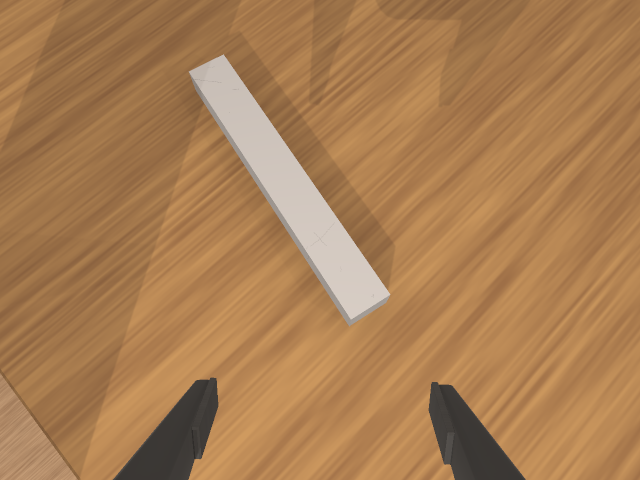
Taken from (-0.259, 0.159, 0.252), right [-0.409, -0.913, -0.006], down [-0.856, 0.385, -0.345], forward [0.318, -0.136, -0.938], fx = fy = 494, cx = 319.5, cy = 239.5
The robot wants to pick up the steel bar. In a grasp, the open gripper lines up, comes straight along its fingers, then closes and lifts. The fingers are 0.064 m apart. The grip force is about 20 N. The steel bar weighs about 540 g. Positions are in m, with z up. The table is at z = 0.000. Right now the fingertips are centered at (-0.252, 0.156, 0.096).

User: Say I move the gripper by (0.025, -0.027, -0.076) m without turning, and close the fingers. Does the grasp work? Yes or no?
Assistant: No

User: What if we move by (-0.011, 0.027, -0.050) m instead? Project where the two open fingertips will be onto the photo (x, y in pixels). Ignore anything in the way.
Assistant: (187, 456) and (354, 460)

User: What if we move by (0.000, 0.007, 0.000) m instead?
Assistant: (195, 401) and (408, 405)

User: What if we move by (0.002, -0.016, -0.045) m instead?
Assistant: (276, 376) and (439, 380)

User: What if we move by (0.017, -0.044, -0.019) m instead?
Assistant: (324, 297) and (502, 300)
